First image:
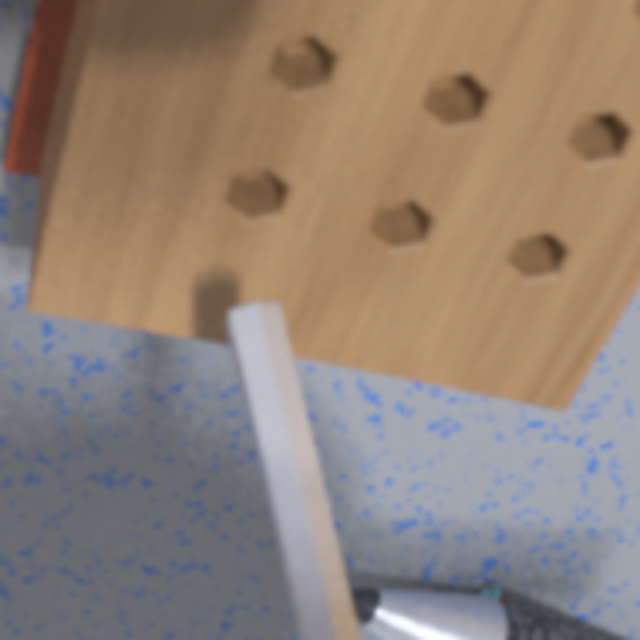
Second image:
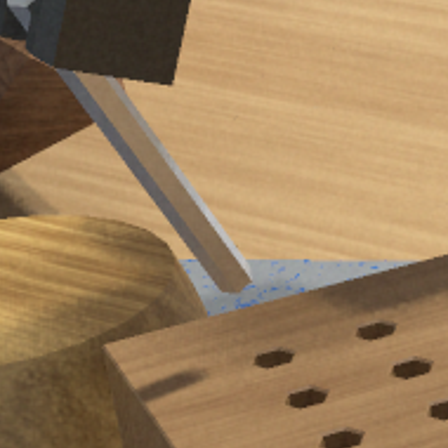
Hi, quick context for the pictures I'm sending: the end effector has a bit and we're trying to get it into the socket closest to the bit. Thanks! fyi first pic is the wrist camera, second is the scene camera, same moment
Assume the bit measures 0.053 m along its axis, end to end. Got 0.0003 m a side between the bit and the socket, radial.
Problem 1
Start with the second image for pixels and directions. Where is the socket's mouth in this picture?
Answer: (272, 357)
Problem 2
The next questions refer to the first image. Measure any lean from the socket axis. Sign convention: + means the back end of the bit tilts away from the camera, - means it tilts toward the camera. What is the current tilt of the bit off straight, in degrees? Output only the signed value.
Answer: +28
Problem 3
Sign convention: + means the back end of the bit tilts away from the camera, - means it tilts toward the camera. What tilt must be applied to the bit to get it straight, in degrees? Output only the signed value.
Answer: -28
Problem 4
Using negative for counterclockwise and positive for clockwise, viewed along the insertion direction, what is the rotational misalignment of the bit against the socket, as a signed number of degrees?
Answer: -11°
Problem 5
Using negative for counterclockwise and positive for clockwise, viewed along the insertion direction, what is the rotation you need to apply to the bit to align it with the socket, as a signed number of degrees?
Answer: +11°
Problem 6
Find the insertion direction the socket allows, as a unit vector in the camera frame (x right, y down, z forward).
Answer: [0.02, -0.82, 0.57]
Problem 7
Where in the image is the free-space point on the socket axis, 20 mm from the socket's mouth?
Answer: (265, 362)
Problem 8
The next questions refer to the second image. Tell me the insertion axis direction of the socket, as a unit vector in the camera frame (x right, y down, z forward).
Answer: [0.08, 0.87, 0.49]
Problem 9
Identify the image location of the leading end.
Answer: (236, 280)
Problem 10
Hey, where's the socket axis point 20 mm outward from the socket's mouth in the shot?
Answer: (247, 209)
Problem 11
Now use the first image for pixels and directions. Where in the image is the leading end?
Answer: (251, 309)
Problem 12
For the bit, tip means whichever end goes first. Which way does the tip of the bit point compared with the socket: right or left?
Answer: Left
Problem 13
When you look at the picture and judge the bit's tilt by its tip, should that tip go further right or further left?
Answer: The tip should go further right.
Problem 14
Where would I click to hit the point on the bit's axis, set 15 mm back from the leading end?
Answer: (294, 488)
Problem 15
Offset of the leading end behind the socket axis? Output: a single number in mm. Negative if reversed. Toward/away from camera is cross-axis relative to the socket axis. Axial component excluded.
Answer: 2.6
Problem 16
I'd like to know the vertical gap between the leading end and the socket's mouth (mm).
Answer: 11.3
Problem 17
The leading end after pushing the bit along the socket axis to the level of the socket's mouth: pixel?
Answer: (247, 221)
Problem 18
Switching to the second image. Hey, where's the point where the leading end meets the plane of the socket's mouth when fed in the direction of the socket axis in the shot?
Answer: (251, 362)
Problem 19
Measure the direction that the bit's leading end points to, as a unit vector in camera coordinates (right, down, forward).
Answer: [0.28, 0.51, 0.81]
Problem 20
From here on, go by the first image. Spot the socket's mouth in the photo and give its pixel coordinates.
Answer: (257, 197)
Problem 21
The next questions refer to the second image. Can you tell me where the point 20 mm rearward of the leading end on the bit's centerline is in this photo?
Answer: (164, 181)
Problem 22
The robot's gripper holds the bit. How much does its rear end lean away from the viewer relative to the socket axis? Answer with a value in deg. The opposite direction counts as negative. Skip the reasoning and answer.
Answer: -25
